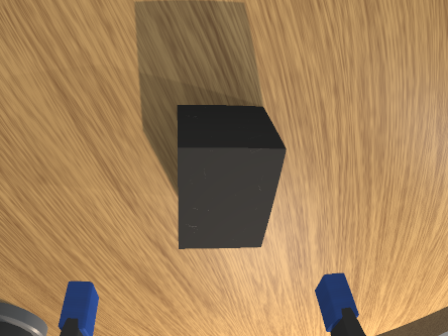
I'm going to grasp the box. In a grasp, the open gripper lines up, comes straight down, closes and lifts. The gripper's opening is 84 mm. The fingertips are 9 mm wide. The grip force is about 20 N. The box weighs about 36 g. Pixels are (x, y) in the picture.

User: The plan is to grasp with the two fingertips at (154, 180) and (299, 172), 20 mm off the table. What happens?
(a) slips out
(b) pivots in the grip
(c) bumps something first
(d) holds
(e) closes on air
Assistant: d
